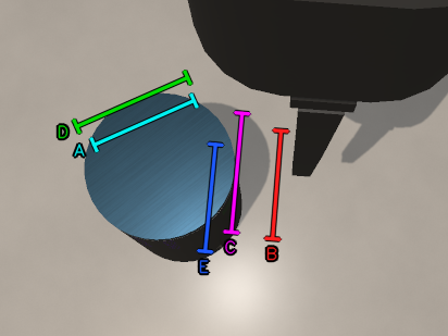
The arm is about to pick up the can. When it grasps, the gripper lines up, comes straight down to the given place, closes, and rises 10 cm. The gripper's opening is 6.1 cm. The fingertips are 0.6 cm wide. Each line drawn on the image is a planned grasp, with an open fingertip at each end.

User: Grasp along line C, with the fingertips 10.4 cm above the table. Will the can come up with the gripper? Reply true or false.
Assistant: false
